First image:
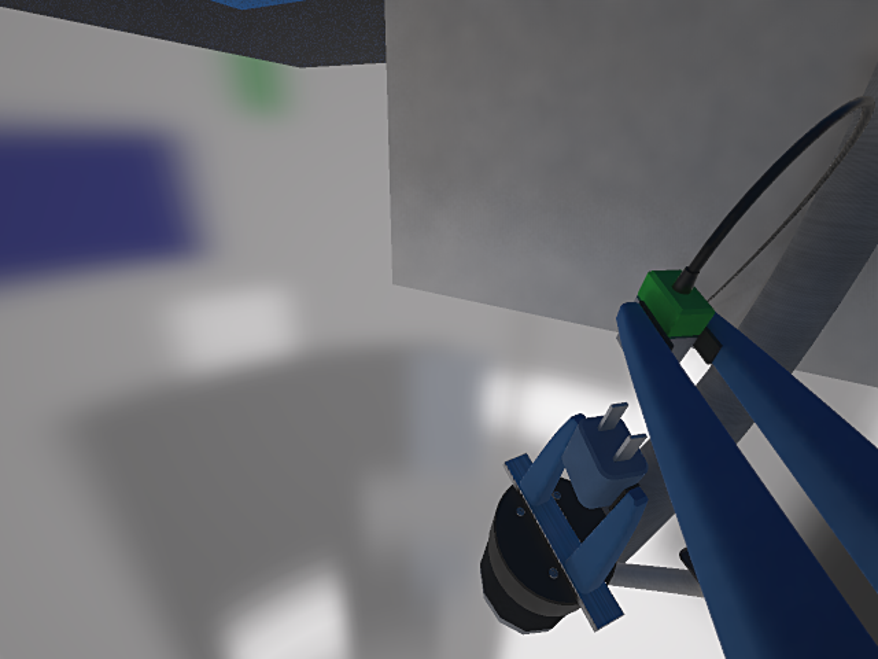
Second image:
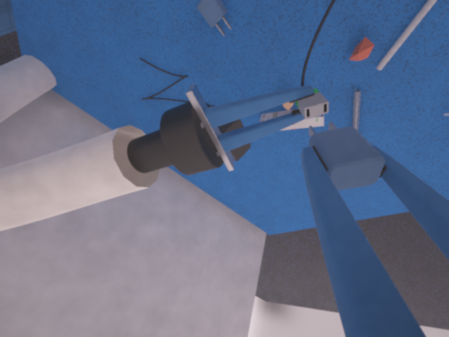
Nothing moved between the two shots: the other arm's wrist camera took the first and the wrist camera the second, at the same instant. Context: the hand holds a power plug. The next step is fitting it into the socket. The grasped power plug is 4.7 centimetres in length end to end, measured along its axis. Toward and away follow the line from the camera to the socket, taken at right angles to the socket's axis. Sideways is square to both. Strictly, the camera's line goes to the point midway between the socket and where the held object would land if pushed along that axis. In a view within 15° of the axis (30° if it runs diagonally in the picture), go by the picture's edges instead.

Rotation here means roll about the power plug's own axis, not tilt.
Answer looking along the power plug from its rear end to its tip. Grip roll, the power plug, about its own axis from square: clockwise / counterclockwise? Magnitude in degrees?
13° counterclockwise

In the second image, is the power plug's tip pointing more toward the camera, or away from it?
away

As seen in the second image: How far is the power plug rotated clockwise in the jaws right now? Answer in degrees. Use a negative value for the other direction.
-13
